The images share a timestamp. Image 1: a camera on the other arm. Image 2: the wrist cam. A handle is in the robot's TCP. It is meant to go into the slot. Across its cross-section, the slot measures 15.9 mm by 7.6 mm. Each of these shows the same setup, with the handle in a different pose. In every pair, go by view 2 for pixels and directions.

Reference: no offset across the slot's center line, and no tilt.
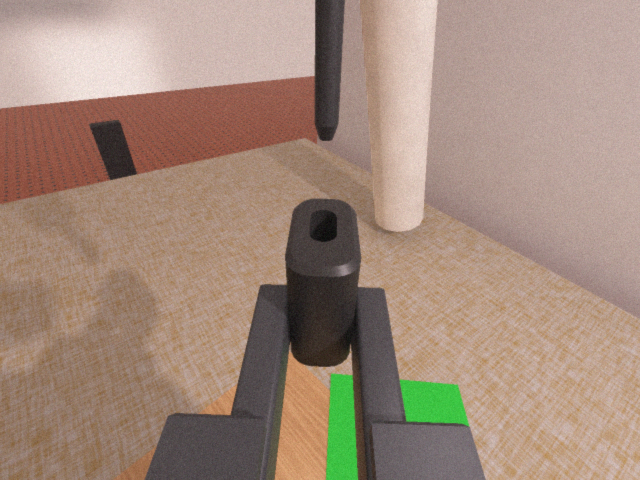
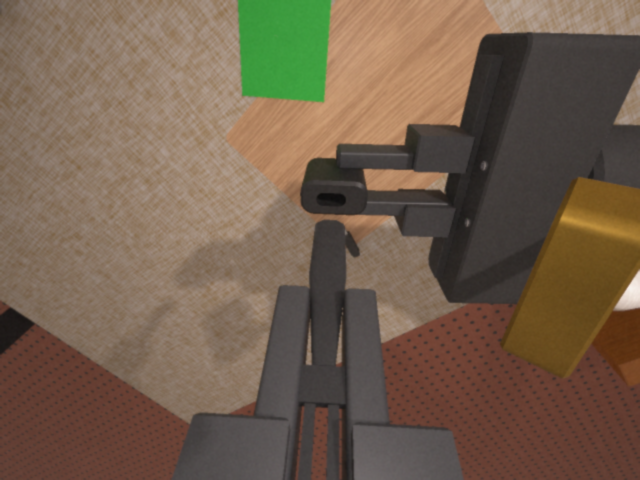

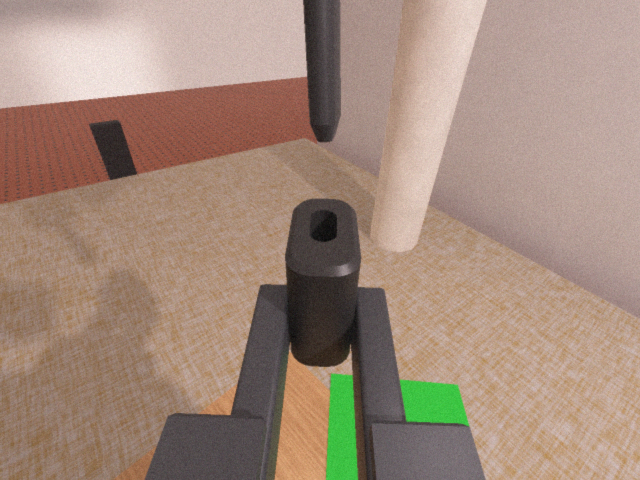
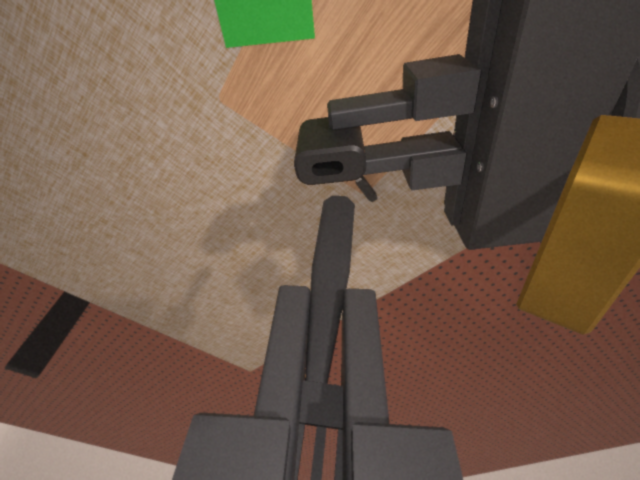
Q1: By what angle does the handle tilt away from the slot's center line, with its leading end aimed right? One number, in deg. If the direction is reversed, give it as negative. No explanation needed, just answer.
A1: 6
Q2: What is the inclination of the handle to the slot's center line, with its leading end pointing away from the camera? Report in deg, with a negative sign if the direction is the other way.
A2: -4
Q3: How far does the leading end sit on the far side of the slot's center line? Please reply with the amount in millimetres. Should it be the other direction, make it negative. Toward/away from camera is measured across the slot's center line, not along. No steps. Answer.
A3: -1
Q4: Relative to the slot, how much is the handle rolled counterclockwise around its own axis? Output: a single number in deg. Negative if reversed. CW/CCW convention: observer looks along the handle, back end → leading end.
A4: -9
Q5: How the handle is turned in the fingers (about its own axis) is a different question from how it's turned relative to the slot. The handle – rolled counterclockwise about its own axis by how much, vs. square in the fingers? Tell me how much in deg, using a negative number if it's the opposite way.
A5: 0
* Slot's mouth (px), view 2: (327, 168)

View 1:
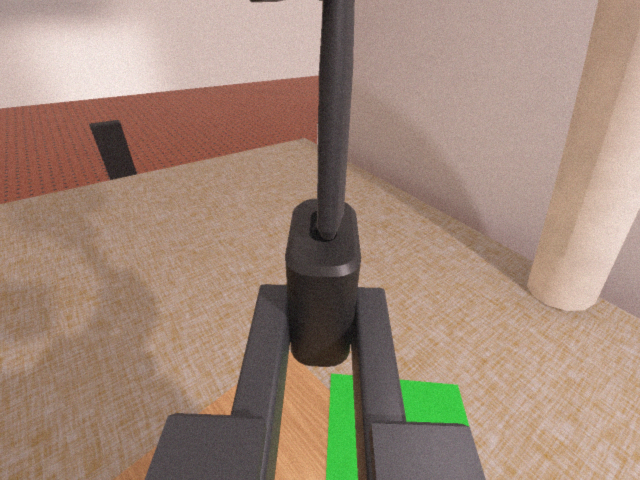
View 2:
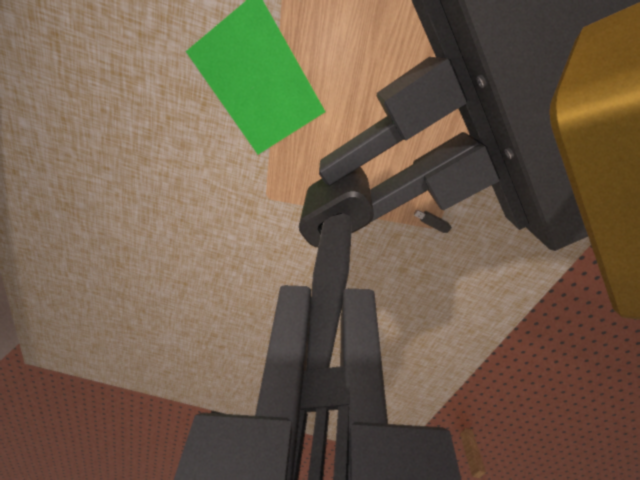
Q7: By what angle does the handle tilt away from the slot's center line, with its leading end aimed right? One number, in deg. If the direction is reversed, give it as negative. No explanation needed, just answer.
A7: 3
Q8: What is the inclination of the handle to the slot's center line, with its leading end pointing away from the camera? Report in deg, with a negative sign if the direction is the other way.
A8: -2
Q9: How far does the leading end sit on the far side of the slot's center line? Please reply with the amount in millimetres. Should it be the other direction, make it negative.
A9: -4
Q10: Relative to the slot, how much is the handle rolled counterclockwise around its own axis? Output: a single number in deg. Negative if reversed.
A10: -14
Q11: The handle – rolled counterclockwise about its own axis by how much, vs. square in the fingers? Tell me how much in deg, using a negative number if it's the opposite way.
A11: 22
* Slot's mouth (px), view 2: (333, 224)

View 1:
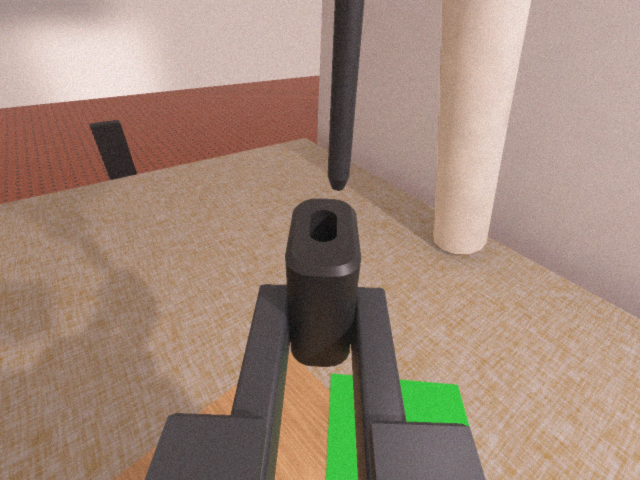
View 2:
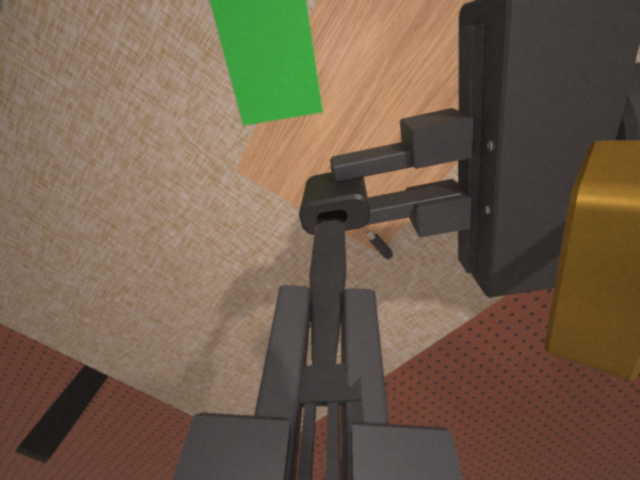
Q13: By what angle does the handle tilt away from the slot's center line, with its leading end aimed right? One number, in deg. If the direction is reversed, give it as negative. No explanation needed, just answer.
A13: 0
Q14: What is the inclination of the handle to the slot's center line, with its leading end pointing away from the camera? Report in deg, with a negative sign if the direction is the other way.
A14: 0
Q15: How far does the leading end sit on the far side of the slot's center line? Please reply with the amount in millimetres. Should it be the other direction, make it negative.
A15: -3
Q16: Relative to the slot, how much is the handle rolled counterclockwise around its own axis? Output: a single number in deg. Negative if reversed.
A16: -4
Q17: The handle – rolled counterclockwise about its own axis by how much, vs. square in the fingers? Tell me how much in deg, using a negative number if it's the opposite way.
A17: 10
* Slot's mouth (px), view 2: (332, 217)

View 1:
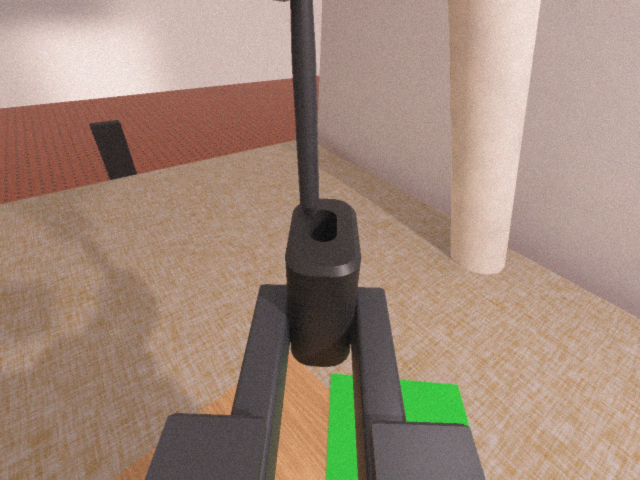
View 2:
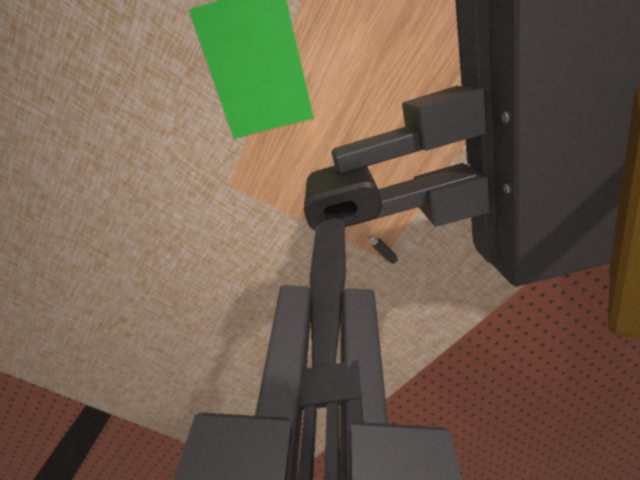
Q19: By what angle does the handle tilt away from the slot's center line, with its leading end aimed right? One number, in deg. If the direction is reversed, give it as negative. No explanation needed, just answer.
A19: 3
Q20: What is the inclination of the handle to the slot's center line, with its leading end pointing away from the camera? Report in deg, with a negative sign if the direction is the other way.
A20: -3
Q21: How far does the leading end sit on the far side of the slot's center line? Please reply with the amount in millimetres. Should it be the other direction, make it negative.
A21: 5
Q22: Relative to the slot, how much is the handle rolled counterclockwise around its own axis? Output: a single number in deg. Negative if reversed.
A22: 1
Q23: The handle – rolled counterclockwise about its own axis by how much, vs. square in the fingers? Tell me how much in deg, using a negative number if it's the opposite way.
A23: 19
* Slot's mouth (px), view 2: (340, 210)

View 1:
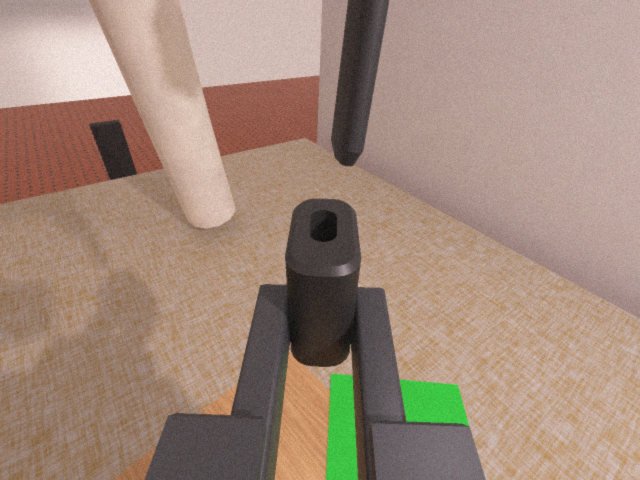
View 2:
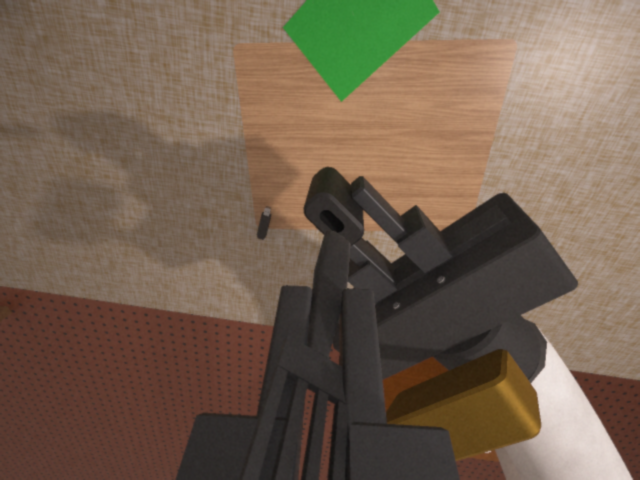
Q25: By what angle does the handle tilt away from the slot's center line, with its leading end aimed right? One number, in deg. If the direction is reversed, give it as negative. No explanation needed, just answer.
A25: 2
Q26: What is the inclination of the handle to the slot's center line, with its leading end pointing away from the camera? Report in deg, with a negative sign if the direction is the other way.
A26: 9
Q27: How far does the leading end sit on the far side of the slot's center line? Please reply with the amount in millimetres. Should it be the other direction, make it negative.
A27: -3
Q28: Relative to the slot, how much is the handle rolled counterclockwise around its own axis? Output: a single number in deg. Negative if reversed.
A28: 14
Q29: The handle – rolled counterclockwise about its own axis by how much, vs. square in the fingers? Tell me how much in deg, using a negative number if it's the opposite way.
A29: -31
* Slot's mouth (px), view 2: (331, 221)
